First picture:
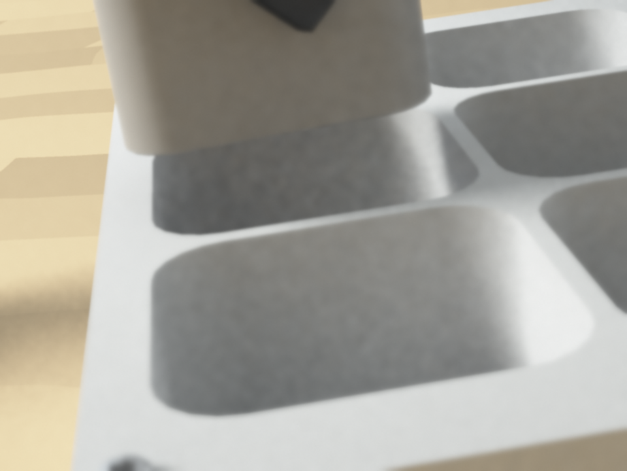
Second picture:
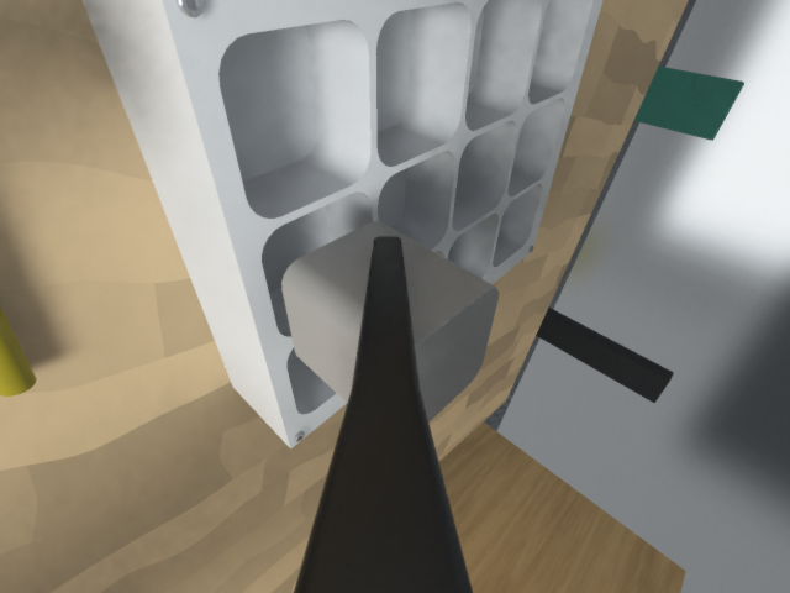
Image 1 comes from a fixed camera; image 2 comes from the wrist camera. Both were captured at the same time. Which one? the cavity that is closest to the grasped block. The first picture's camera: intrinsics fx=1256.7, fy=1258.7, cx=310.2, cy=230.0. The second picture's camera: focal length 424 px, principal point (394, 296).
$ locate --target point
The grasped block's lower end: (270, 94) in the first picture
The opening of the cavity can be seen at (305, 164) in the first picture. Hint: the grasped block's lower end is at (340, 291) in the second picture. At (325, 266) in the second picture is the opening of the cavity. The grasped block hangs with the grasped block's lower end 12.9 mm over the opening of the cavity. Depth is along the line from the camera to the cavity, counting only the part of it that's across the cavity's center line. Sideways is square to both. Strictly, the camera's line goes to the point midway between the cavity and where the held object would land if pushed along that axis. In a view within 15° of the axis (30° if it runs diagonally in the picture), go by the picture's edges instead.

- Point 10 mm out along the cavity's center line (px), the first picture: (297, 104)
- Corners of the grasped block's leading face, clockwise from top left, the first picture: (130, 84), (388, 38), (442, 106), (123, 164)
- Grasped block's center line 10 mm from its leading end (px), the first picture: (260, 31)
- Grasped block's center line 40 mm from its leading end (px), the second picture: (422, 351)
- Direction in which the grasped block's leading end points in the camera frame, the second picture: [-0.71, -0.48, 0.52]
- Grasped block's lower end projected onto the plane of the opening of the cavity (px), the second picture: (318, 275)
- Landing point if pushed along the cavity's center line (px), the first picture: (281, 171)
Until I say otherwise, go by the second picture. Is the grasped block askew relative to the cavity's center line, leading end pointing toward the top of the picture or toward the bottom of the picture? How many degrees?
Up, 1 degree
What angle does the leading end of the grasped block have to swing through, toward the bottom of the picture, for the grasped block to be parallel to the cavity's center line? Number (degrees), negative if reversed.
1
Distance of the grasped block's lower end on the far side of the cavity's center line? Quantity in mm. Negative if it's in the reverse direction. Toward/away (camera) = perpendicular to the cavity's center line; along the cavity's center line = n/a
-0.8
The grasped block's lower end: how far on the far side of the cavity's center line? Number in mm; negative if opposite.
-0.8
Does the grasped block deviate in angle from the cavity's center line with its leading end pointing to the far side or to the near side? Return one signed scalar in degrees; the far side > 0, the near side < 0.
1
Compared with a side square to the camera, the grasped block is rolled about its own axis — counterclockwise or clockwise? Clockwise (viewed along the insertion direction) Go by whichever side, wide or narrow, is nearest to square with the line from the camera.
Clockwise
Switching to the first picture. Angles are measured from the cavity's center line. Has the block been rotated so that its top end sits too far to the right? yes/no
no
